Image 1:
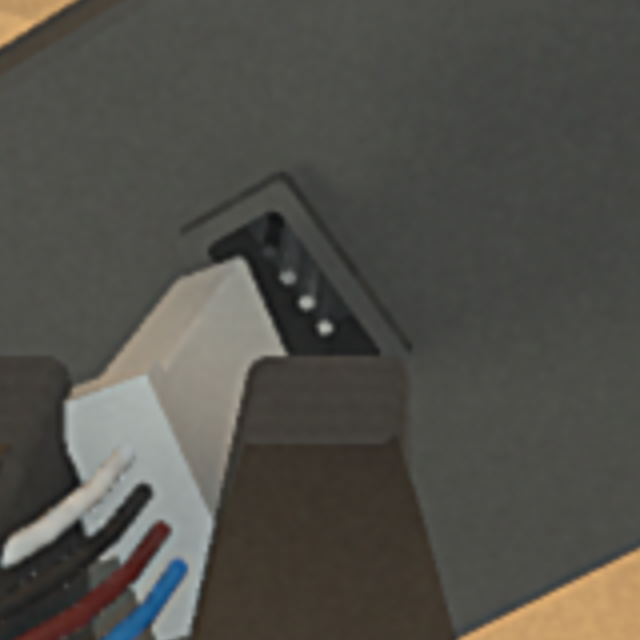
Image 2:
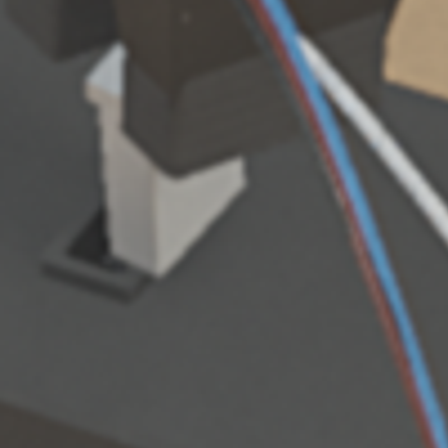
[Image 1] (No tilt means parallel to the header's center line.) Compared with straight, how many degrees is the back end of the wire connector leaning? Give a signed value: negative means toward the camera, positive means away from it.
-8°
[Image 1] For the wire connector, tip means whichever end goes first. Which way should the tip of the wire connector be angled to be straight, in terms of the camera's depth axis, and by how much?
Toward the camera, 8°
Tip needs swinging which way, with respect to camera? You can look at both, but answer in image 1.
Toward the camera.
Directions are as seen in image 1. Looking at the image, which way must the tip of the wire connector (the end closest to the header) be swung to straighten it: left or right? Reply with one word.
left
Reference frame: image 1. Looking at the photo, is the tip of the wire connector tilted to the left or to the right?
To the right.
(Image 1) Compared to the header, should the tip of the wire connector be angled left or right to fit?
Left.
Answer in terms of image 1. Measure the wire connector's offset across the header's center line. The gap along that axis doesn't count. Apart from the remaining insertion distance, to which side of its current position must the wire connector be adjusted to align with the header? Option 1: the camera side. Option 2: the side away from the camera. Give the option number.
1
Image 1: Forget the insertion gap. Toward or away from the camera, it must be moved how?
Toward the camera
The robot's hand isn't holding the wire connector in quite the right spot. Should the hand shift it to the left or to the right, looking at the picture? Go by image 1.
It should shift it to the right.
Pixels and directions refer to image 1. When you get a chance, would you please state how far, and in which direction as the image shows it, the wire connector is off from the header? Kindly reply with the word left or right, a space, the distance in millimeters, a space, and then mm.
left 2.2 mm
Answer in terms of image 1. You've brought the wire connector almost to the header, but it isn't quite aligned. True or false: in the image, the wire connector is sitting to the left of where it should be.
True
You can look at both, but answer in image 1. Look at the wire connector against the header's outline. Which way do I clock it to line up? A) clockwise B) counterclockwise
B
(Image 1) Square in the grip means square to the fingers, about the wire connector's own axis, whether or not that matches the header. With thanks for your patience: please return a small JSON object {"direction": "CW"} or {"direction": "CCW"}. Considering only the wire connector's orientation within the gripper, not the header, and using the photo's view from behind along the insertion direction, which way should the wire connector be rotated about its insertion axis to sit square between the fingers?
{"direction": "CW"}
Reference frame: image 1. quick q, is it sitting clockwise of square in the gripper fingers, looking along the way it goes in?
no
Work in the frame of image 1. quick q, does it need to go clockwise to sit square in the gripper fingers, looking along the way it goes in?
yes
